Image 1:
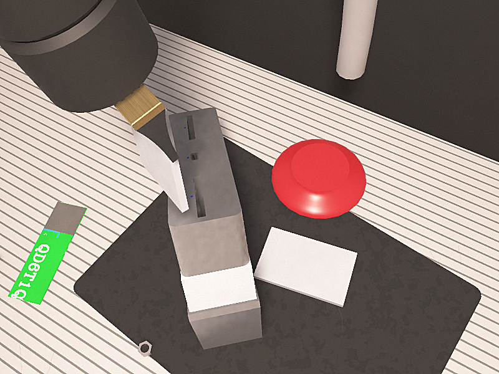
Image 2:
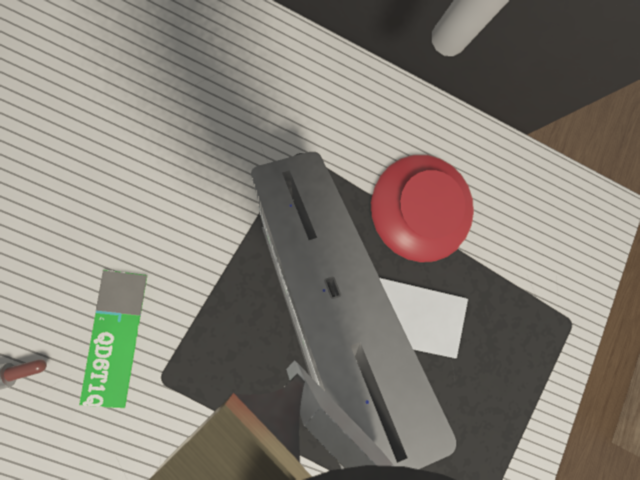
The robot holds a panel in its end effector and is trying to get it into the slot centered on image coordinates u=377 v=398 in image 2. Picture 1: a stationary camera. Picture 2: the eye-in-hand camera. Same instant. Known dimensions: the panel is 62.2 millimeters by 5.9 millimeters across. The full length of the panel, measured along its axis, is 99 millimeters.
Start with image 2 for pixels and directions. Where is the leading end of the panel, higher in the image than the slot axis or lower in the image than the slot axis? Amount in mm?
lower, 6.5 mm
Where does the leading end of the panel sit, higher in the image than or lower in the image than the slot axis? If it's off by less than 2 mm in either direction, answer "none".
lower
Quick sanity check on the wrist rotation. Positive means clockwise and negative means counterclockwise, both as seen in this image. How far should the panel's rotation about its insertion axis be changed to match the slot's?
26°
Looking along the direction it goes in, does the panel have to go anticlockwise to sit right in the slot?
No
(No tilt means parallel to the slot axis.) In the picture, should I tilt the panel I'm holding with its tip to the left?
No
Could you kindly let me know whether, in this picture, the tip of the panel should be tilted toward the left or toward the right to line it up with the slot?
The tip should be tilted toward the right.
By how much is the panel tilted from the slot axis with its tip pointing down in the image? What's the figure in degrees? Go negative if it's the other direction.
-17
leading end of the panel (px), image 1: (164, 186)
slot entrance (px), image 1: (199, 195)
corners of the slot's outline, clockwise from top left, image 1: (193, 176), (200, 175), (205, 216), (197, 217)
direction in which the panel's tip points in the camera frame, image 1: [0.04, 0.64, 0.77]
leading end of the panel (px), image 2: (333, 409)
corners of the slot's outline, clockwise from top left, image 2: (350, 345), (360, 341), (408, 458), (396, 463)
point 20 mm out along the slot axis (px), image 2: (382, 393)
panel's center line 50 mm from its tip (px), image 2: (356, 442)
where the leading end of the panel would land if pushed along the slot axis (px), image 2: (332, 411)
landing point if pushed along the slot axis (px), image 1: (168, 199)
